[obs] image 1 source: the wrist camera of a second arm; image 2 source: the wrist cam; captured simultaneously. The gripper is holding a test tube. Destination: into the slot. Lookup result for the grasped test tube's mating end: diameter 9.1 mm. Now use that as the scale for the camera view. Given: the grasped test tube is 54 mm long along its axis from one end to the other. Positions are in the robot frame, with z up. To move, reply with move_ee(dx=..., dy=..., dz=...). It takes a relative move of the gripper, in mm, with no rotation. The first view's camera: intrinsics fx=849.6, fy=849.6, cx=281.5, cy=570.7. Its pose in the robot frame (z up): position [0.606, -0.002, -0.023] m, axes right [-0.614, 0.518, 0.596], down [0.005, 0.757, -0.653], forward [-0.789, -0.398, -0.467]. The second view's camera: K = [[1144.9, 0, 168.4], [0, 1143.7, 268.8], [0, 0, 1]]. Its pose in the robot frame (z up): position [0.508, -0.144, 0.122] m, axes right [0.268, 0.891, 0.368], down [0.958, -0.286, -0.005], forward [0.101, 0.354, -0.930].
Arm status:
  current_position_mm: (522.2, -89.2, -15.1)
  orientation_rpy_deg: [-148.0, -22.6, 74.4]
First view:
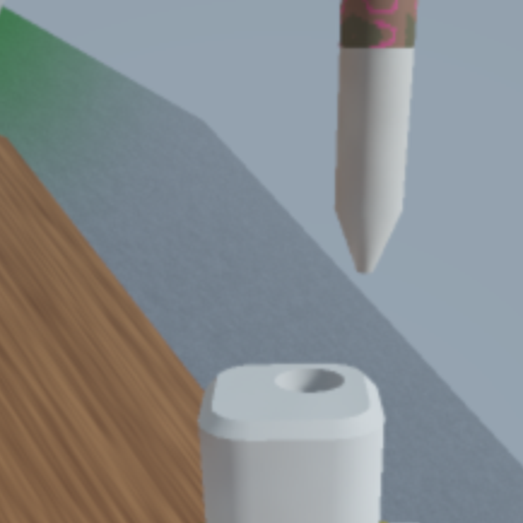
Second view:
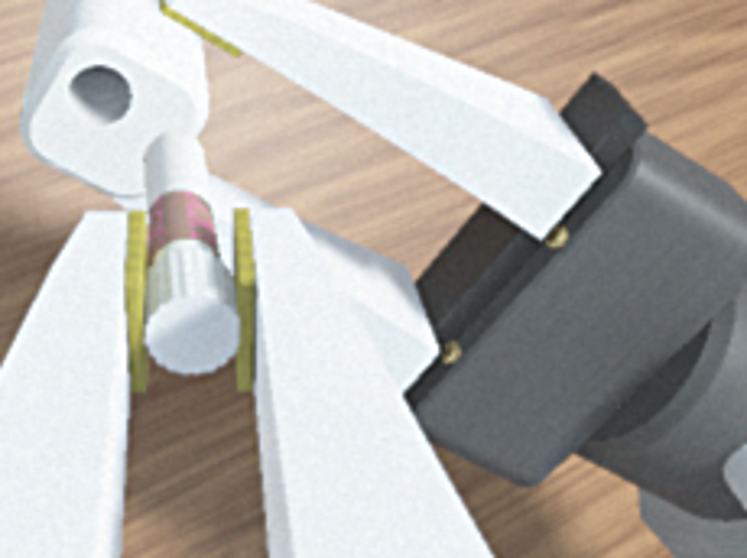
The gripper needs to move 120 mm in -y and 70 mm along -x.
move_ee(dx=-70.0, dy=-120.0, dz=0.0)
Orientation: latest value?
[-148.0, -22.6, 74.4]
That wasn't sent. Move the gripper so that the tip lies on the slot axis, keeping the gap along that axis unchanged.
move_ee(dx=-1.9, dy=-10.7, dz=-4.9)
